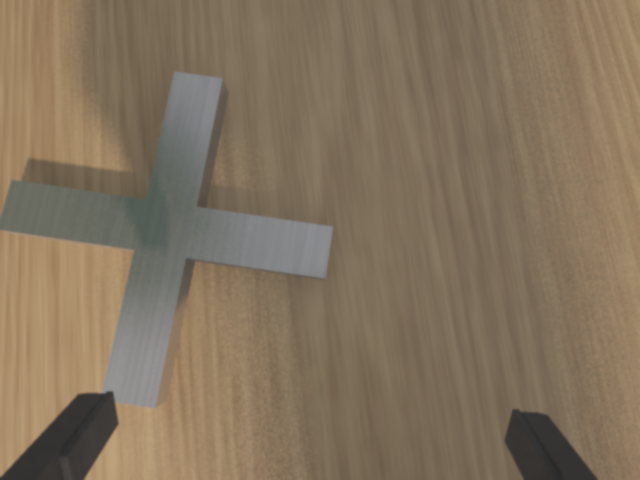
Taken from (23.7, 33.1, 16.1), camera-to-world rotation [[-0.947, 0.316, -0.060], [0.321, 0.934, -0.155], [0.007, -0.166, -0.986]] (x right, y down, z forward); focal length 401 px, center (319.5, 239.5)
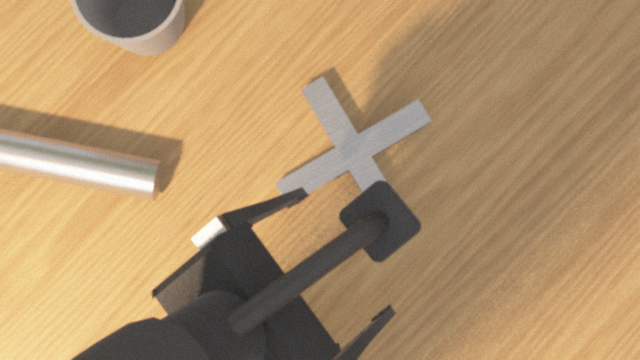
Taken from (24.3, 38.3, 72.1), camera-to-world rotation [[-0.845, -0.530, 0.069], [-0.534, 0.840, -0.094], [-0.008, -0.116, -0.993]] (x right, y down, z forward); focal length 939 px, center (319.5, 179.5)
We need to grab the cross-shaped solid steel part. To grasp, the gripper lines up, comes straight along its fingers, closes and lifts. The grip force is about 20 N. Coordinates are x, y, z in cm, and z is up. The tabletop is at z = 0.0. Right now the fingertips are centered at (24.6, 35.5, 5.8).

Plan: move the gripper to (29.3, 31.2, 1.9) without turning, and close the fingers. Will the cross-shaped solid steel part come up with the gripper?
No.

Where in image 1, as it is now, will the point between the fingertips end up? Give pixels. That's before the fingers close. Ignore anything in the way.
(145, 308)

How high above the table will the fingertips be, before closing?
1.9 cm

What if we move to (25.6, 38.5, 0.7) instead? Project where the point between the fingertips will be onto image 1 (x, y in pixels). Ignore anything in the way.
(315, 470)

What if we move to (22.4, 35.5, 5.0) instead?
(393, 378)

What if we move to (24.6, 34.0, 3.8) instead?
(299, 347)

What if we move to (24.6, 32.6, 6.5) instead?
(272, 299)

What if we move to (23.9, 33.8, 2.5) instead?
(318, 329)

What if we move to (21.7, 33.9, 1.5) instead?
(377, 310)
